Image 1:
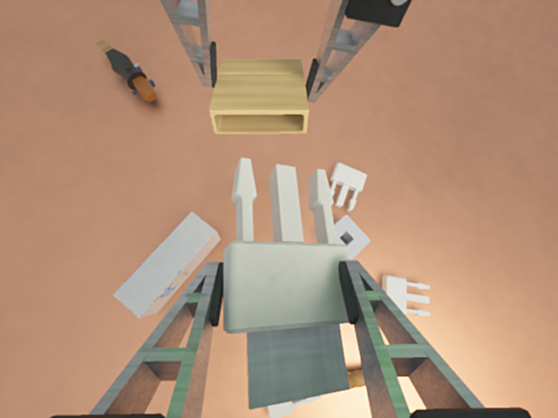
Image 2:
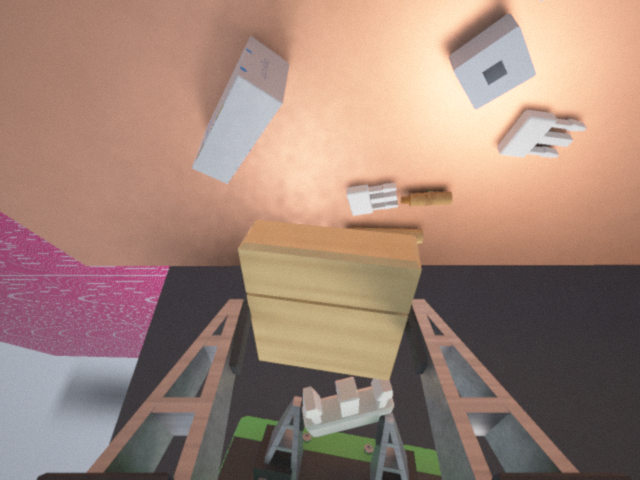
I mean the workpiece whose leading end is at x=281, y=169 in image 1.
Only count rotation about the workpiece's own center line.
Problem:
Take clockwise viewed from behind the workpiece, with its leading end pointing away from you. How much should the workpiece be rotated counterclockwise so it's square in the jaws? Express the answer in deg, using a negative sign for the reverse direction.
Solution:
20
